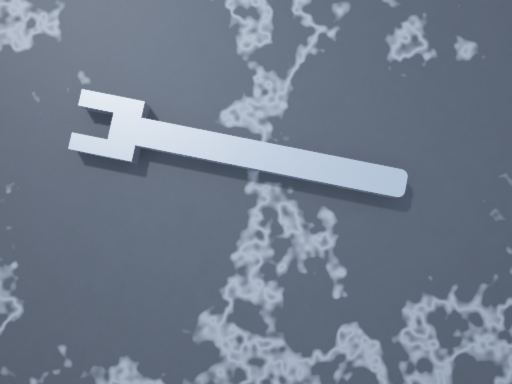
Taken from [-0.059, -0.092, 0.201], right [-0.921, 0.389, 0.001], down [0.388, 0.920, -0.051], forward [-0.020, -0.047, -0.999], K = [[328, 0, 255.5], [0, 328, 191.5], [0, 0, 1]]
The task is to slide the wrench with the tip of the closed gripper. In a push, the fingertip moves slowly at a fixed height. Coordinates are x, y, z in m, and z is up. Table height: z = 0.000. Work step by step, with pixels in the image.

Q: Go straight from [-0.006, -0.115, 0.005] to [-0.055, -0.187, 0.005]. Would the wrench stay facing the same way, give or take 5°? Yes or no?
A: Center of mass: [225, 149]
Path: [160, 207] to [190, 66]
Looking along the push, its line passes 0.031 m left of the center of mass.
Pushing on the left turns it clockwise.
Answer: No
